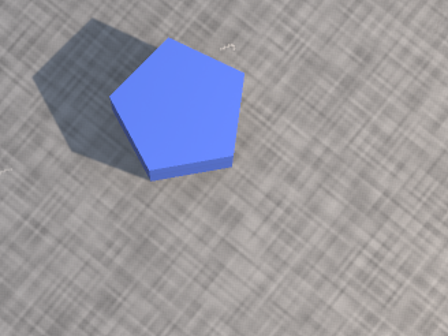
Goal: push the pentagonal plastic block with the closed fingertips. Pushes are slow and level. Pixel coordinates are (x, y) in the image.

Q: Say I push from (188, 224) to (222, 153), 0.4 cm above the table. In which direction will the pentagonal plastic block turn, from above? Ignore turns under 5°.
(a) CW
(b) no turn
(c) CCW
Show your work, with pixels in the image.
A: In the image, it goes mostly up.
The center of mass is at (181, 113).
The push's line passes right of the center of mass.
Pushing up, right of the center of mass, turns it counterclockwise.
Answer: c
